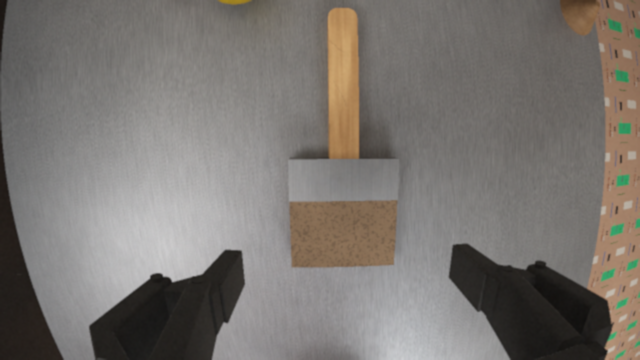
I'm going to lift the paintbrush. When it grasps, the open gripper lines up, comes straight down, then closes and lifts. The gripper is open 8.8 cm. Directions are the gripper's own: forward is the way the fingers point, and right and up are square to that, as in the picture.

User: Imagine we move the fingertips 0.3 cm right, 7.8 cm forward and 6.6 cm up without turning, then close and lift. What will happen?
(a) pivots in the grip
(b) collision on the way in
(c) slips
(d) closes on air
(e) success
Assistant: e

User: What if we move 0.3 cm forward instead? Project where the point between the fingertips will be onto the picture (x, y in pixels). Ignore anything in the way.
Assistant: (349, 264)

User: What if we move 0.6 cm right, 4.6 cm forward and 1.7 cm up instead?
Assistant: (352, 201)

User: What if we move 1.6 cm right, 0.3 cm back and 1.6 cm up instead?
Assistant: (393, 231)

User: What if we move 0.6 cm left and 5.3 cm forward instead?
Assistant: (330, 228)

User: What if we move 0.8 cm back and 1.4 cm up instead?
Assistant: (353, 242)

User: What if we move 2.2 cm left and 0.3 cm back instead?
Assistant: (297, 271)

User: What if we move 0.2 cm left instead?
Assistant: (345, 267)

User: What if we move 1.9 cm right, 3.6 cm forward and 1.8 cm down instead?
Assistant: (378, 268)
